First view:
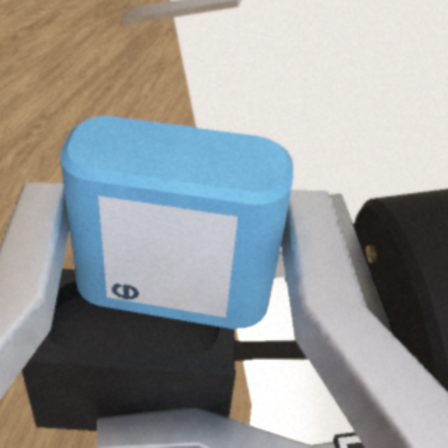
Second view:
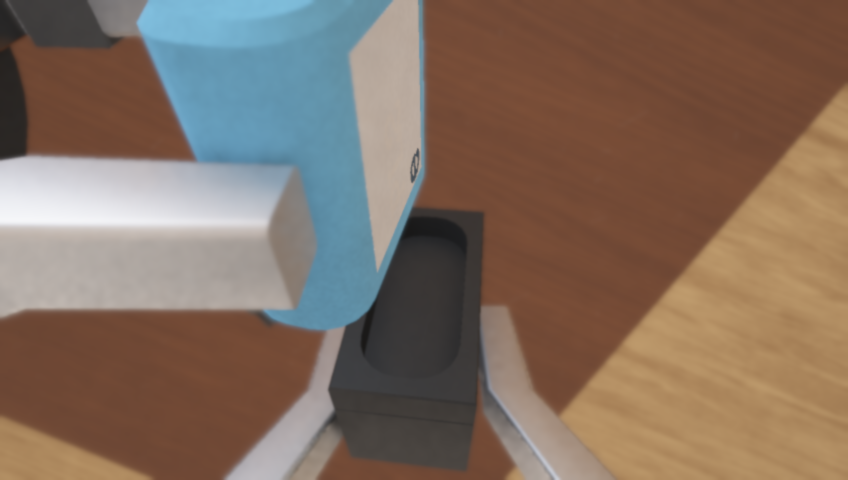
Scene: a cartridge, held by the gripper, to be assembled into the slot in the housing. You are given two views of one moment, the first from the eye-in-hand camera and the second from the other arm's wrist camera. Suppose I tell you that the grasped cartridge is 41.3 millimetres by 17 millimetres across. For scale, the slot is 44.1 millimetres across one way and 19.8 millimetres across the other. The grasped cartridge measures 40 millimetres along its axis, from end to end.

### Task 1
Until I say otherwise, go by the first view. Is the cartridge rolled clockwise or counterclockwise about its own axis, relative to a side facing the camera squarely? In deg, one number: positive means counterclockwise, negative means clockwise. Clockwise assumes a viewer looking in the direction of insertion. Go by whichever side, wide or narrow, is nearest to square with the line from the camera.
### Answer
-9
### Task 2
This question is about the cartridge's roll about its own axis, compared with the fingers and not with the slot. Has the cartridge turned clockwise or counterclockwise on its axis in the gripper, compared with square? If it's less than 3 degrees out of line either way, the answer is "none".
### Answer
clockwise
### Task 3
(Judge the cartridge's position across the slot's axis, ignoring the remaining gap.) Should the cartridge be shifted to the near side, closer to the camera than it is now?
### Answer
No
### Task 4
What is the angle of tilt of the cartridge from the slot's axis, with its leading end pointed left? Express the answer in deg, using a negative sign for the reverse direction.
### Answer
0
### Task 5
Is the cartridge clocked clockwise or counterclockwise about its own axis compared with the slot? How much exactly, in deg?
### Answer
7 degrees clockwise
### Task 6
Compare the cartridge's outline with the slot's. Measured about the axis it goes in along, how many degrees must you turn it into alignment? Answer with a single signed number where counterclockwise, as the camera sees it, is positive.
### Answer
+7 degrees
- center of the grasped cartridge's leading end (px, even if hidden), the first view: (172, 286)
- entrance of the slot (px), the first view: (132, 316)
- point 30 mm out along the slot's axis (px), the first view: (129, 240)
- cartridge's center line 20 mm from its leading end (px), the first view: (174, 225)
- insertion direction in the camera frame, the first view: [-0.01, 0.77, 0.63]
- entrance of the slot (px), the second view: (418, 284)
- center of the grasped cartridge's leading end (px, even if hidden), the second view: (353, 227)
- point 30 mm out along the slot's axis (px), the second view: (415, 175)
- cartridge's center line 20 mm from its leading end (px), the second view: (335, 120)
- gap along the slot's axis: 26.6 mm
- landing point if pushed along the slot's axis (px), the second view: (368, 320)
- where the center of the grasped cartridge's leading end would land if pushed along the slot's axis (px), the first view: (171, 352)
